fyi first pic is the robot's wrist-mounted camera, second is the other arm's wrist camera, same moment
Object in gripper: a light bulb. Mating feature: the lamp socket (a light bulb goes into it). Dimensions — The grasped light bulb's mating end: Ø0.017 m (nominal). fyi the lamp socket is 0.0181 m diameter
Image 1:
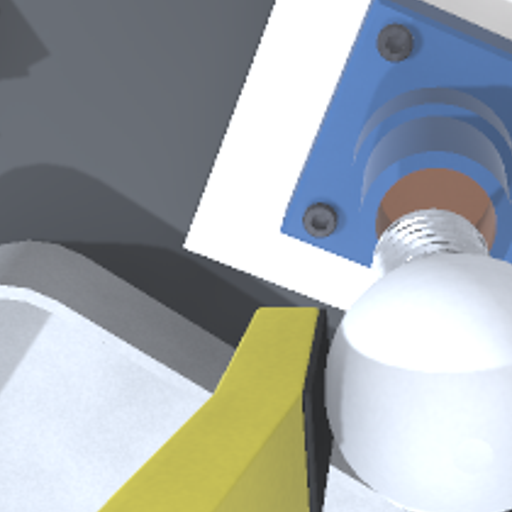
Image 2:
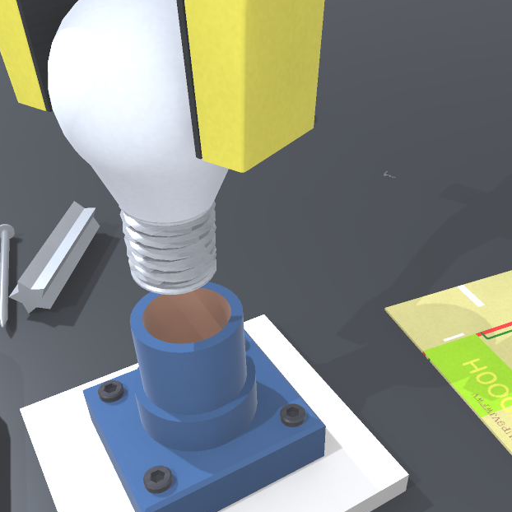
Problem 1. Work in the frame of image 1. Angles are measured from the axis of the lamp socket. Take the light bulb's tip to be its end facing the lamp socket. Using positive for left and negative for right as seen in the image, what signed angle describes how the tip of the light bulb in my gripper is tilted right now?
4.7°
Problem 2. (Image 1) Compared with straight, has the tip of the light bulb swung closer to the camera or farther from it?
closer
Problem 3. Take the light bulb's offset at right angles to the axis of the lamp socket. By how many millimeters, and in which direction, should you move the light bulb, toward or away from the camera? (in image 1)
0.9 mm toward the camera
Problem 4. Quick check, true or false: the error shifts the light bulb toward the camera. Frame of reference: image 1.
False
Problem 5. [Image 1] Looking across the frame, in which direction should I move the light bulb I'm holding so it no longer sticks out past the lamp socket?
To the right.
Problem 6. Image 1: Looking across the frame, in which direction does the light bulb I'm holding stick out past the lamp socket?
To the left.
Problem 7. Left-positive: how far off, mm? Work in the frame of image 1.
1.0 mm
